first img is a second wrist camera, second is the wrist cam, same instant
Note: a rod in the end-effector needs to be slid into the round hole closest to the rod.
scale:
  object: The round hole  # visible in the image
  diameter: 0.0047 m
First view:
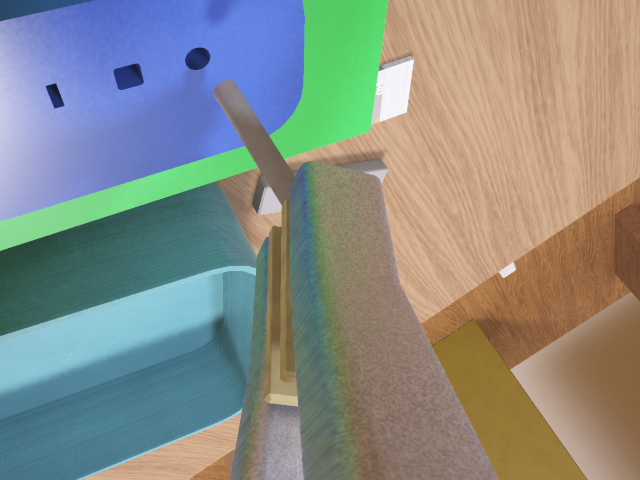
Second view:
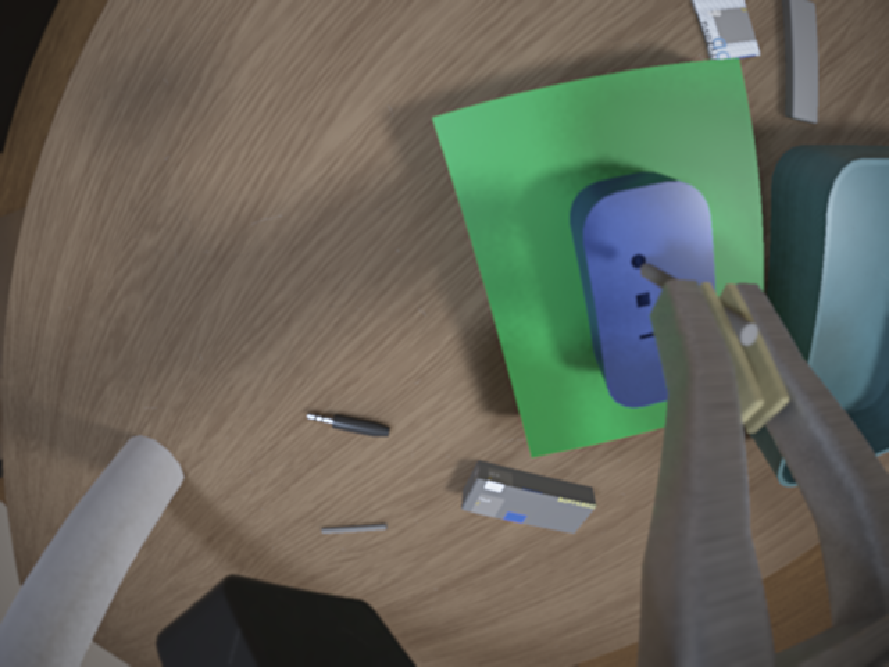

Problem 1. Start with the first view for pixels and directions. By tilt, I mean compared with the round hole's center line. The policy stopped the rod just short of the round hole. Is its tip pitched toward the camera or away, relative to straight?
Its tip is pitched toward the camera.
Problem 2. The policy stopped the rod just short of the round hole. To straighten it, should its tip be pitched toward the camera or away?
Its tip should be pitched away from the camera.
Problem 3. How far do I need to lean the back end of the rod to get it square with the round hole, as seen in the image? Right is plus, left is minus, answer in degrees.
-1.5°
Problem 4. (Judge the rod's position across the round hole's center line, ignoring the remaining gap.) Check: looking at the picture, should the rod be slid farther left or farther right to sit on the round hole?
Farther left
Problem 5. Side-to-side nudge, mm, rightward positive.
-1.4 mm
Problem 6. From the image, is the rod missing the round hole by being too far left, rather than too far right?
No
